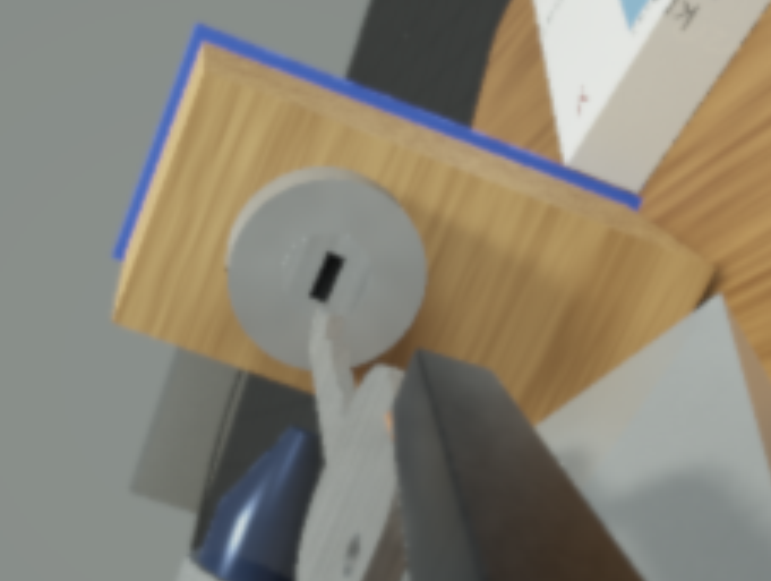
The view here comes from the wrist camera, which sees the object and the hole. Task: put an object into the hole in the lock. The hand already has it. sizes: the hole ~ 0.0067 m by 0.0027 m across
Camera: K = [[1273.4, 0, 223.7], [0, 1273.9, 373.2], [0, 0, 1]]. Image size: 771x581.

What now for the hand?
Tilt the object's tail end 3° right and 4° to the near side, pivoting on its tip. Roll it 3° clockwise, as seen from its tail end. Move the object 1.9 mm right. Then guide it straight in.
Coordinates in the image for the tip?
(323, 316)
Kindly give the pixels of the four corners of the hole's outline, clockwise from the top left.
(327, 250), (346, 257), (326, 304), (307, 297)
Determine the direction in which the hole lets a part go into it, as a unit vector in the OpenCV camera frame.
[-0.02, -0.34, 0.94]
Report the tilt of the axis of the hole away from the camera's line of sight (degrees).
17°
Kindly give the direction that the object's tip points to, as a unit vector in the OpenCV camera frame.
[0.00, -0.42, 0.91]
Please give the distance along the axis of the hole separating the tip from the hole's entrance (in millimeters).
16.3 mm
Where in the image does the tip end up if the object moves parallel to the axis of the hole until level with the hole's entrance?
(312, 278)
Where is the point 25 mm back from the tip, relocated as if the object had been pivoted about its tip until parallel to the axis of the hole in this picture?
(346, 390)
